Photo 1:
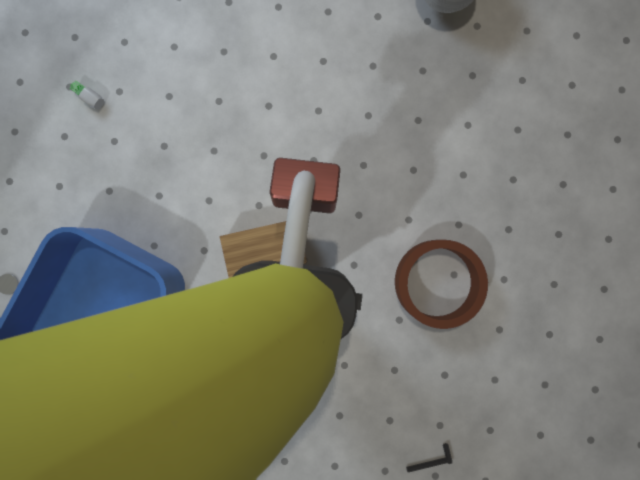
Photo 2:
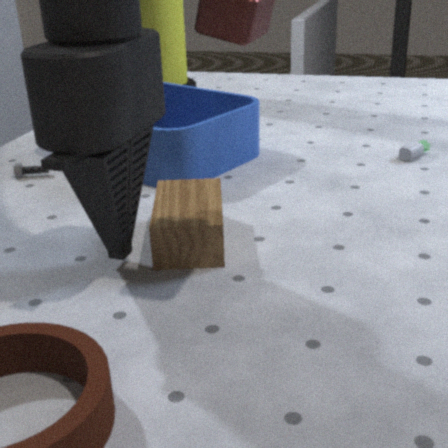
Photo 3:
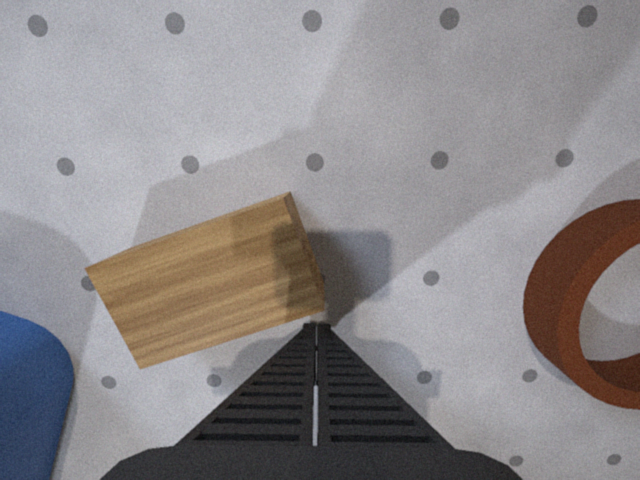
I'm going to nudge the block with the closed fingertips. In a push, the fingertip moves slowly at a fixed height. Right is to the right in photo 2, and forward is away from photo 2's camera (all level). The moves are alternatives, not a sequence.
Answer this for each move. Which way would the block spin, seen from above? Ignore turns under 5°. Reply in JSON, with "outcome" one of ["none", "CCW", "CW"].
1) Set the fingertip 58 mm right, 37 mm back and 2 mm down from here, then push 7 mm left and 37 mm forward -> {"outcome": "none"}
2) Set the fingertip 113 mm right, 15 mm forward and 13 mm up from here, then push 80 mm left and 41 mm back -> {"outcome": "CW"}
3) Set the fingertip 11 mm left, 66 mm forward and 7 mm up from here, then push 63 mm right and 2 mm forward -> {"outcome": "CW"}
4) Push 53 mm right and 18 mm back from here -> {"outcome": "CCW"}
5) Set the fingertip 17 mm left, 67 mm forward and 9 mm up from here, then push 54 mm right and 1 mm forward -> {"outcome": "CW"}
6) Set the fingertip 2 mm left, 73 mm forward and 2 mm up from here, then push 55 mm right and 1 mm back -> {"outcome": "CW"}
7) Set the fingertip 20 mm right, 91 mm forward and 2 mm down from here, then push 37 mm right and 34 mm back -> {"outcome": "CW"}
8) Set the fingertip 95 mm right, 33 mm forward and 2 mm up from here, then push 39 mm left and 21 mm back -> {"outcome": "CW"}
